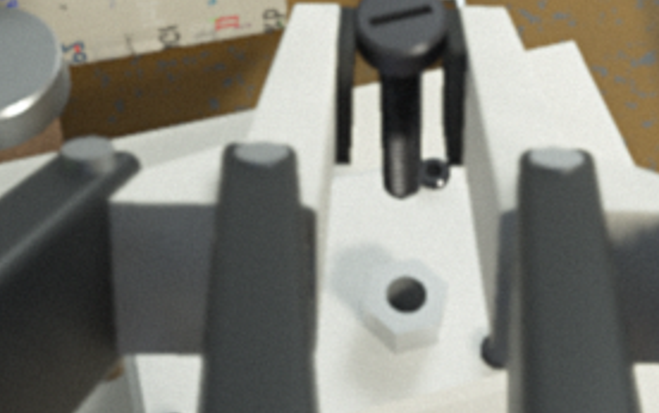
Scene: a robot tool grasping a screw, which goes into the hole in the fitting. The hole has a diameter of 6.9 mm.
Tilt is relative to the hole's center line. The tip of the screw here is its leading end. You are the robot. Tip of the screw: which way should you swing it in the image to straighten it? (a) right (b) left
b
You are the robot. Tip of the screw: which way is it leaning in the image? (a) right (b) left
a
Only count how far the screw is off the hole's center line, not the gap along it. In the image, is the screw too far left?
Yes
